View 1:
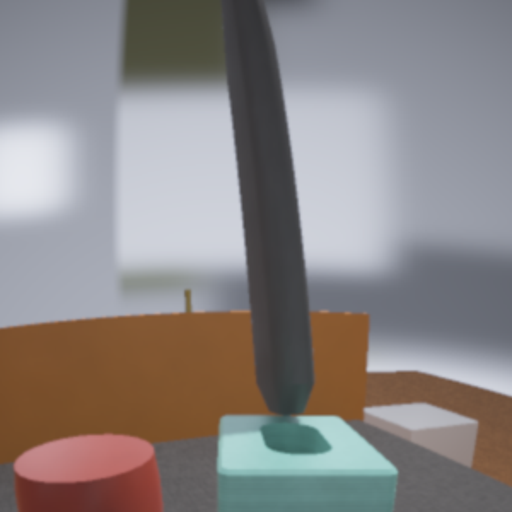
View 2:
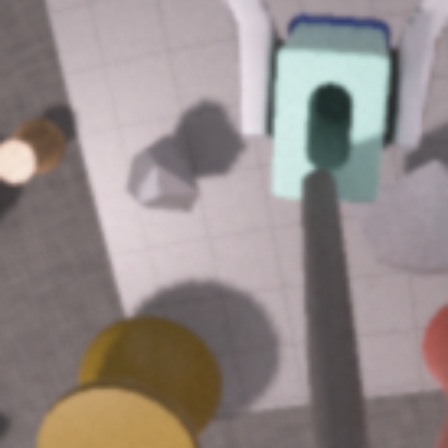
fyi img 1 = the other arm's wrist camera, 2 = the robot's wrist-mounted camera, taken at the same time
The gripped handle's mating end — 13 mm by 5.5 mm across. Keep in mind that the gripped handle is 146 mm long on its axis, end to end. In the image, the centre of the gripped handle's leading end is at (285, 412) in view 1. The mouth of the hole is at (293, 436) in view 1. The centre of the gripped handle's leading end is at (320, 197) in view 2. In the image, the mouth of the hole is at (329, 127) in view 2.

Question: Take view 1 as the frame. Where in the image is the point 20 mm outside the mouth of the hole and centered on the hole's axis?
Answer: (297, 253)

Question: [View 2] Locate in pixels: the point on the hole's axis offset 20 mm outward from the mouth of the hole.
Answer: (323, 161)

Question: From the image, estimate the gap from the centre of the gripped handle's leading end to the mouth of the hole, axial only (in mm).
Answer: 0.6

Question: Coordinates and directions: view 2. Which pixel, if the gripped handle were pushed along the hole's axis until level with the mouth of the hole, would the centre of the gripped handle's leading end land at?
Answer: (320, 196)

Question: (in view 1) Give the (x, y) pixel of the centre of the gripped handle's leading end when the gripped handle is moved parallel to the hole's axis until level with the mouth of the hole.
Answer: (285, 416)

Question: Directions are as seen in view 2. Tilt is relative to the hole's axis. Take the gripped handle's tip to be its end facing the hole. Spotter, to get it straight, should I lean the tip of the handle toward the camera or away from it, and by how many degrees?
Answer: Away from the camera, 5°

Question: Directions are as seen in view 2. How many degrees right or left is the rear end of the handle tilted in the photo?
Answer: 5° right.

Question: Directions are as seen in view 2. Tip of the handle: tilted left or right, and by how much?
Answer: Left by 5°

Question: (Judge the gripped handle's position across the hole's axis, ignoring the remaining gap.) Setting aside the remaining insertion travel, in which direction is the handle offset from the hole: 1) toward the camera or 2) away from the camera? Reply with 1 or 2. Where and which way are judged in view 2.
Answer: 2

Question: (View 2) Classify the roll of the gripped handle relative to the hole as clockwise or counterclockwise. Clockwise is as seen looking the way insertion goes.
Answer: Counterclockwise

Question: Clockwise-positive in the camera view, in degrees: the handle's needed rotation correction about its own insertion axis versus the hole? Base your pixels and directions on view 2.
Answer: 11°

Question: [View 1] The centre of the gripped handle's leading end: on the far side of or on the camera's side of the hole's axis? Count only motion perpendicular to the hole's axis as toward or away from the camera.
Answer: Far side

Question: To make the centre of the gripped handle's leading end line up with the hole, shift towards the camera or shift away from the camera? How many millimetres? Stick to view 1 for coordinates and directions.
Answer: 11.4 mm towards
